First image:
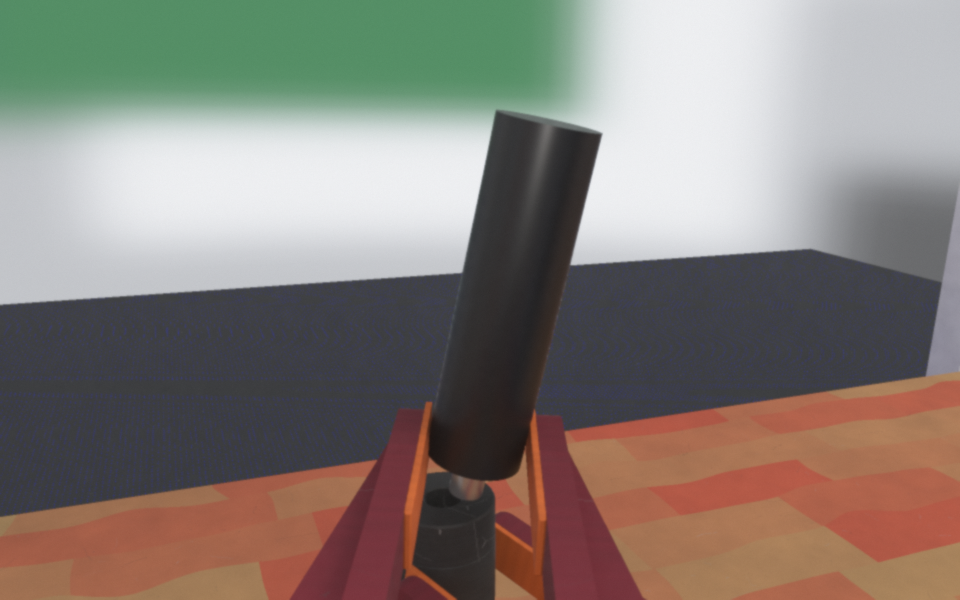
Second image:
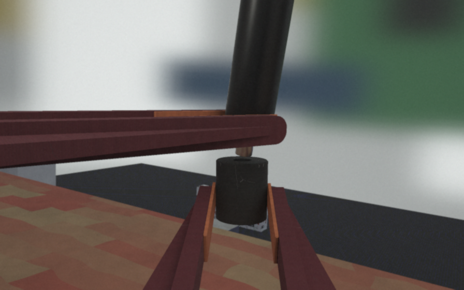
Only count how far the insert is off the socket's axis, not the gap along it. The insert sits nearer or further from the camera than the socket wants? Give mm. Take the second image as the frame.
Nearer, 5 mm.
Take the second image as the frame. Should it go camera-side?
No.
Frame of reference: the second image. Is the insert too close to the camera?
Yes.
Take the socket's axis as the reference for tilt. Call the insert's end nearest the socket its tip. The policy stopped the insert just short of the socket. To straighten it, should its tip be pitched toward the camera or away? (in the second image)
Its tip should be pitched toward the camera.
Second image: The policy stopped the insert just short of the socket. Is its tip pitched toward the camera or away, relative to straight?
Its tip is pitched away from the camera.
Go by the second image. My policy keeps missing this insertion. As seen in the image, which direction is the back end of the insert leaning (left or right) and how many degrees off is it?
Right, 8 degrees
